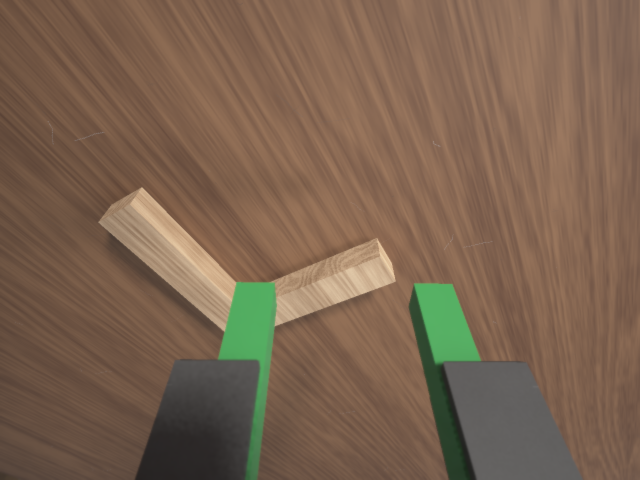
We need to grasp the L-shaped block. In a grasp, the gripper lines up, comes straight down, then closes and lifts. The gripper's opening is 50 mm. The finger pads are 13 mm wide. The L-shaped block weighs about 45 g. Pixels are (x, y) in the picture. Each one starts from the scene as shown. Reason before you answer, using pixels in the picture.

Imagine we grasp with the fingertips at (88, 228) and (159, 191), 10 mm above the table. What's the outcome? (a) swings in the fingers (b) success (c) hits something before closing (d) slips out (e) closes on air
Way in: clear.
The fingers overlap it by 6 mm from their tips.
Width at the pads: 22 mm
Once gripped, the pads press on it head-on.
Weight: about 45 g
Center of mass: (250, 279), 79 mm horizontally from the middle of where it's gripped
The pads can hold that.
Answer: b

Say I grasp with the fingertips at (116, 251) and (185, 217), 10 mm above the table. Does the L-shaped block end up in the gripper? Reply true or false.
Way in: clear.
The fingers overlap it by 7 mm from their tips.
Width at the pads: 22 mm
Once gripped, the pads press on it head-on.
Weight: about 45 g
Center of mass: (250, 279), 62 mm horizontally from the middle of where it's gripped
The pads can hold that.
Answer: true

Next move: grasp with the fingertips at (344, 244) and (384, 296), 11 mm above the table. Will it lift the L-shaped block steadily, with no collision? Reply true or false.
Way in: clear.
The fingers overlap it by 5 mm from their tips.
Width at the pads: 22 mm
Once gripped, the pads press on it head-on.
Weight: about 45 g
Center of mass: (250, 279), 70 mm horizontally from the middle of where it's gripped
The pads can hold that.
Answer: true
